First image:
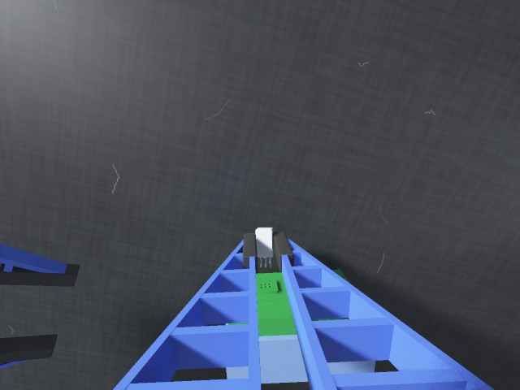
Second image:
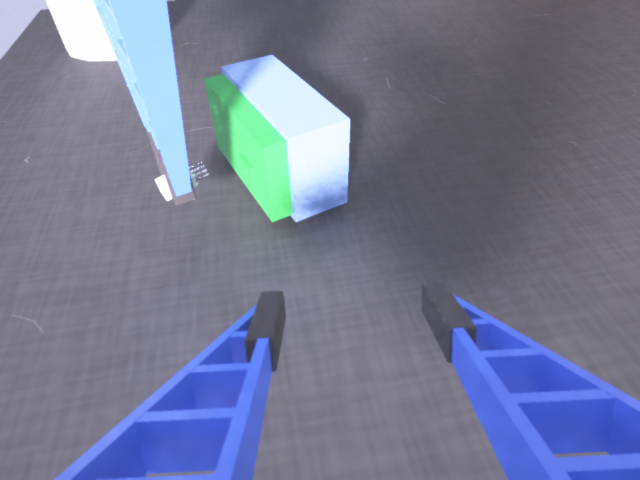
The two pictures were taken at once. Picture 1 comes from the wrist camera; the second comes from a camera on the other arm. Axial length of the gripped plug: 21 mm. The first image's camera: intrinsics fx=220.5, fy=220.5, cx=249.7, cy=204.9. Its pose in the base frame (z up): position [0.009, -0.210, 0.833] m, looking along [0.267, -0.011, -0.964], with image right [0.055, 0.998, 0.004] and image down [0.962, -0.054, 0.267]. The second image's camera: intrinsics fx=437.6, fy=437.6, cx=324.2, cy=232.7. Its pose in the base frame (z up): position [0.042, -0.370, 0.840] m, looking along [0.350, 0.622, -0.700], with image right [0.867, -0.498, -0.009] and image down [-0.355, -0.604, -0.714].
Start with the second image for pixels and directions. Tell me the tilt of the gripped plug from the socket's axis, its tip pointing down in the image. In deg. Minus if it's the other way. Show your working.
Tip at [205, 168]
20 mm back along its center line: [163, 189]
If it were straight, that would be at [160, 182]
The difference has a component of 7.1 px down in the image
At about 2.37 px/mm, that's 7.1 / 2.37 = 3.0 mm
Its back end leans asin(3.0 / 20) = 9° that way, so its tip points up in the image
So: -9
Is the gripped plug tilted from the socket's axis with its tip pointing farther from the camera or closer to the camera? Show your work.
If it were straight, the gripped plug would be seen about 81° from end-on
It's seen about 87° from end-on
Its back end leans 87 - 81 = 6° farther from the camera, so its tip points closer to the camera
So: Closer
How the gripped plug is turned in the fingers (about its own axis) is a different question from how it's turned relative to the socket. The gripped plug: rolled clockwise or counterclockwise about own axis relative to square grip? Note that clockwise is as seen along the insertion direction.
Clockwise
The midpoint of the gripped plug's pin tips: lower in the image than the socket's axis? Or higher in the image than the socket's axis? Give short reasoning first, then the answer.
Tip at [205, 168], socket at [246, 171]
Gap along the axis ≈ 18.2 mm
Pushed straight in, it lands at [243, 156]
Its miss has a component of 15.1 px up in the image
Scale that way ≈ 2.19 px/mm
Offset = 15.1 / 2.19 = 6.9 mm
So: Higher
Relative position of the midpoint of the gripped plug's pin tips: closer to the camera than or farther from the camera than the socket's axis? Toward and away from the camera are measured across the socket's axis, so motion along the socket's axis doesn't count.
Closer
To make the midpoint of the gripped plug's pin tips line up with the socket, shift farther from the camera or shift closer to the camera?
Farther
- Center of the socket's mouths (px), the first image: [266, 285]
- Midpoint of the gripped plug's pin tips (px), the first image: [266, 266]
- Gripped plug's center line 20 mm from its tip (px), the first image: [264, 230]
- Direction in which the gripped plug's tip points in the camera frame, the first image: [0.05, 1.00, 0.08]
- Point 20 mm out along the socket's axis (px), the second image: [205, 184]
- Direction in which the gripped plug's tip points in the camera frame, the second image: [0.85, -0.48, 0.21]
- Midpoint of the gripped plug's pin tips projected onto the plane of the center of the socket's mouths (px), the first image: [267, 294]
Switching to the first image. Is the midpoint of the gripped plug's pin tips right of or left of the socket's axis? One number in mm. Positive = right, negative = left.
0.5
